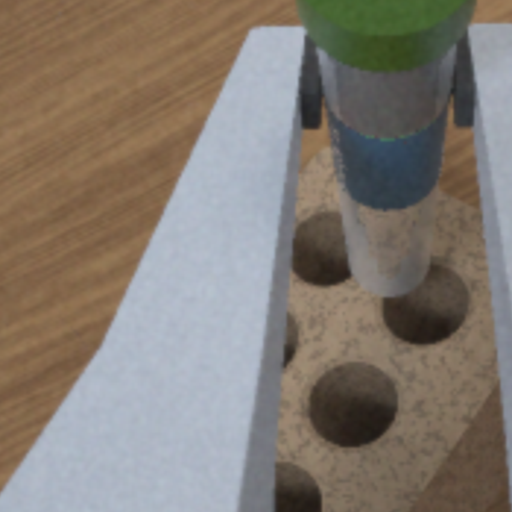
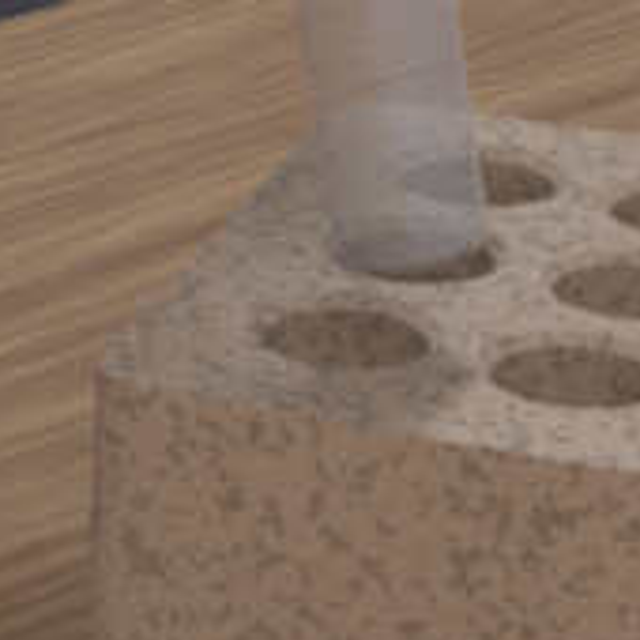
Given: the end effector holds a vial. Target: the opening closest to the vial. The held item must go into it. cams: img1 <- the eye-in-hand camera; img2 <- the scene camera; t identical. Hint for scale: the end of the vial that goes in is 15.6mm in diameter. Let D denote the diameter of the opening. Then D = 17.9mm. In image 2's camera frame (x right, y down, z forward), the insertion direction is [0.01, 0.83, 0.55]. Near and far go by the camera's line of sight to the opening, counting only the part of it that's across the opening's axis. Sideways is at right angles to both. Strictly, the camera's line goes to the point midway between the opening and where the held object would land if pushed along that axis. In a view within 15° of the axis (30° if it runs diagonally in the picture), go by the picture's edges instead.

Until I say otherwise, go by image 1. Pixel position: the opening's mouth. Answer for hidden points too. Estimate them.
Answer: (423, 301)
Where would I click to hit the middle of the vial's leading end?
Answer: (389, 259)
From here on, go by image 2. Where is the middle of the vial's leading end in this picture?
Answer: (414, 251)
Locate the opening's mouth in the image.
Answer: (346, 329)
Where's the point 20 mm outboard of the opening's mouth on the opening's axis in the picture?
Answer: (361, 147)
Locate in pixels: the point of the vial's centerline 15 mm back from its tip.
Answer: (391, 109)
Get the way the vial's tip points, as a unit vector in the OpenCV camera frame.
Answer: [0.23, 0.87, 0.45]
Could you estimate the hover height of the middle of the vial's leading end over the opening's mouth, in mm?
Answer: 10.4 mm
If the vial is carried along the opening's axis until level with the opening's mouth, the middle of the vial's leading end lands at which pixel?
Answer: (405, 345)
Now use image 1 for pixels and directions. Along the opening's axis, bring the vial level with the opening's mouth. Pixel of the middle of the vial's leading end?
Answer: (399, 279)
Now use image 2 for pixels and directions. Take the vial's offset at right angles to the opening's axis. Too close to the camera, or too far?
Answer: Too close.
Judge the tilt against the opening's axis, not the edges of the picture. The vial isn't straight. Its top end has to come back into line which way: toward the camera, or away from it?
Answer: toward
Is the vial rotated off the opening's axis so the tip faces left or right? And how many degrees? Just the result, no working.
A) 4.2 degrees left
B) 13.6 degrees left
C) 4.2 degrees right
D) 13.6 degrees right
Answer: D
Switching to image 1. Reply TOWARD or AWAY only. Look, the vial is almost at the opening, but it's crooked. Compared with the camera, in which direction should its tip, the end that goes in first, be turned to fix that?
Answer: TOWARD
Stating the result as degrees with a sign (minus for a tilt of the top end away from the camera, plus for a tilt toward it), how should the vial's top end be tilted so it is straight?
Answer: -12.4°
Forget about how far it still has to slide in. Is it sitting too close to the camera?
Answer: No
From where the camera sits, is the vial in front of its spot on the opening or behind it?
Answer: behind
